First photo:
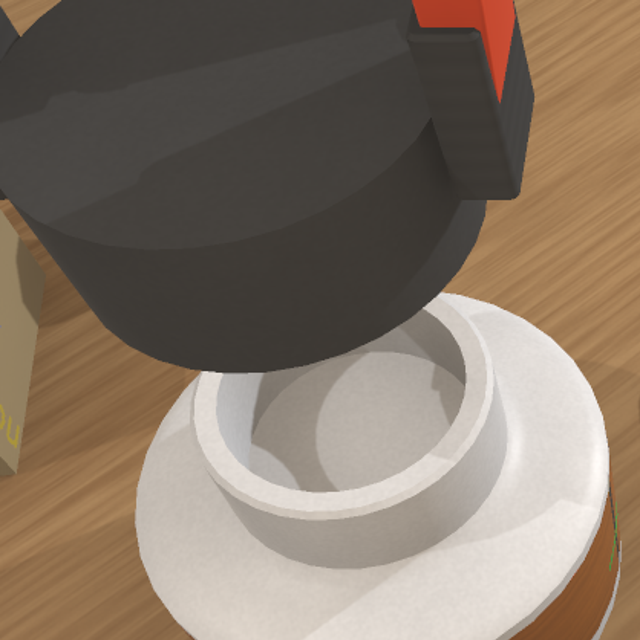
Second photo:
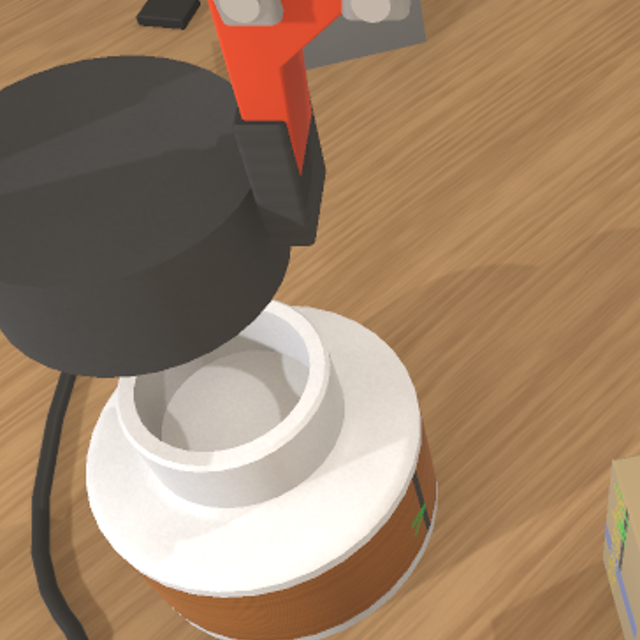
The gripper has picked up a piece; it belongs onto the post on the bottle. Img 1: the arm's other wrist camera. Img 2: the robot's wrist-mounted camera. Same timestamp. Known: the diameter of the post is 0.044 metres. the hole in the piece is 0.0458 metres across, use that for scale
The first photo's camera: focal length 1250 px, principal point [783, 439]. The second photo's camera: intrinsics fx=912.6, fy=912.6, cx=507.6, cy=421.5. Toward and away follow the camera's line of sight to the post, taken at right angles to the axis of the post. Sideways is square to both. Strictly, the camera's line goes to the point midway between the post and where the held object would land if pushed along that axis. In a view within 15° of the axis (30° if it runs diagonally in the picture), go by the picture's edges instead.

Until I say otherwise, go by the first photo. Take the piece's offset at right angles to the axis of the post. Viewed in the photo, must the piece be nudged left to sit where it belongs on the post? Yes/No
Yes

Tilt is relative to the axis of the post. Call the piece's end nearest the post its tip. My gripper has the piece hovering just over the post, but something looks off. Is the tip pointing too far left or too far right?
Too far right.

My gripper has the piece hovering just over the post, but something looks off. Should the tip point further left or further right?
Further left.

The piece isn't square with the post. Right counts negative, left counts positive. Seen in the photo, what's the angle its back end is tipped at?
3°
